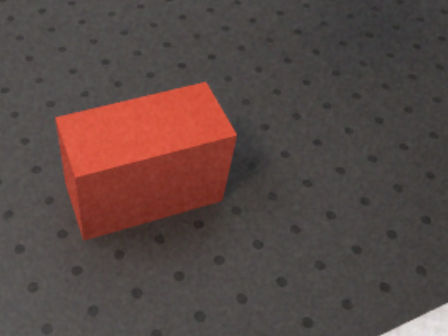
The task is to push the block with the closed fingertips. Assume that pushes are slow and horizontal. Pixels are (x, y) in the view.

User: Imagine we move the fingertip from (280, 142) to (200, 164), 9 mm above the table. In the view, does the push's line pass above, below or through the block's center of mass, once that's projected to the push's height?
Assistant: Through it

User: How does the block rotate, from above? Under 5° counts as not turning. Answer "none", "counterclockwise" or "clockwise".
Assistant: none
